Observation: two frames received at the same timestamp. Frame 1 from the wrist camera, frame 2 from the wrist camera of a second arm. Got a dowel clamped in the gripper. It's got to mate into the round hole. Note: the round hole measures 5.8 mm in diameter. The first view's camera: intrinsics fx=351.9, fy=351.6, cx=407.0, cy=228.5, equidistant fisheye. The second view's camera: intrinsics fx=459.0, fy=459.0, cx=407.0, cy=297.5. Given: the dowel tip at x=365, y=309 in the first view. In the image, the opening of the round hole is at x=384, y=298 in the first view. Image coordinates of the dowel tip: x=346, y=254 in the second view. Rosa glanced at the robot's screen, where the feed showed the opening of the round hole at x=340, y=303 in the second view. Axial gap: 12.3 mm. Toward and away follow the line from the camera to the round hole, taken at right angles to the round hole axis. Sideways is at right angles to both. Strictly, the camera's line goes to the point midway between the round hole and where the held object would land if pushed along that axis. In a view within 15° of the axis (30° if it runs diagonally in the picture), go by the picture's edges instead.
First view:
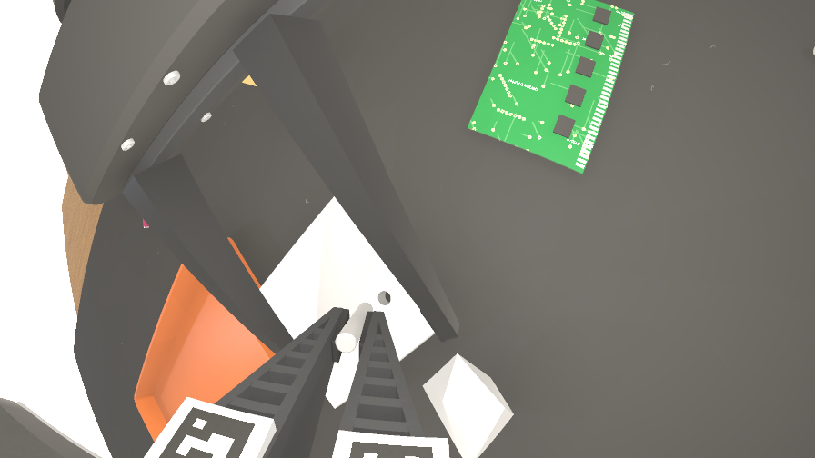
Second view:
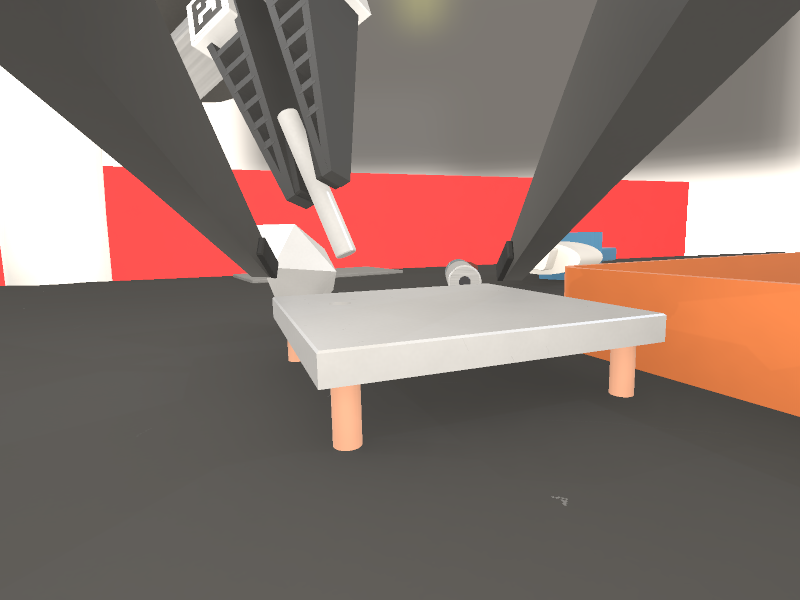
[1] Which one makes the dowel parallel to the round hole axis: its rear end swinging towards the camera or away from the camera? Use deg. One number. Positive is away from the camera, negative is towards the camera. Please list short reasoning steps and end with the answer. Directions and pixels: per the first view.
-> Leading end at x=365, y=309
30 mm back along its center line: x=352, y=332
If it were straight, that would be at x=311, y=325
The difference has a component of 30.5 px towards the camera
At about 2.67 px/mm, that's 30.5 / 2.67 = 11.4 mm
Its rear end leans asin(11.4 / 30) = 22° that way, so its leading end points away from the camera
Final answer: +22
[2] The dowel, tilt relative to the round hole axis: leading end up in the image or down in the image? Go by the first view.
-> Up
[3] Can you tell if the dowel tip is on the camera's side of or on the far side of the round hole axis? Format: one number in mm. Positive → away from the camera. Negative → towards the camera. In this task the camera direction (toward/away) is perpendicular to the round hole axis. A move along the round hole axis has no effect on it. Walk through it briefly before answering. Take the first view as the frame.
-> The first view: leading end at x=365, y=309, round hole at x=384, y=298
The second view: leading end at x=346, y=254, round hole at x=340, y=303
Let g be the gap along the axis, d the offset away from the first view's camera, and s the offset downward in the first view
s ≈ 2.1 mm
In the first view it looks 7.7 mm out along the axis: 0.5 g + 0.87 d - 0.01 s = 7.7
In the second view it looks 12.4 mm out along the axis: 0.99 g - 0.02 d + 0.14 s = 12.4
Solving: g = 12.3 mm, d = 1.8 mm
Final answer: +1.8
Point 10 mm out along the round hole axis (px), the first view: x=371, y=301
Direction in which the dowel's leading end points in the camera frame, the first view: [0.01, 0.01, 1.00]
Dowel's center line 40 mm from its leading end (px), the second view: x=287, y=114
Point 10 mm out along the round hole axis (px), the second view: x=338, y=264
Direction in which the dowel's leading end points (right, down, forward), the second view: [0.39, 0.92, -0.05]
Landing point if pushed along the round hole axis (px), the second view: x=348, y=302
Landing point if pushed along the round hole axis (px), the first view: x=382, y=304
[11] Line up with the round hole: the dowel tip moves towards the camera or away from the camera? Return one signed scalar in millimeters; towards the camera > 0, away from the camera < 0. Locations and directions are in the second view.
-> +1.7
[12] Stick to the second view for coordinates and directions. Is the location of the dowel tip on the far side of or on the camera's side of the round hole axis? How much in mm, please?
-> Far side, 1.7 mm
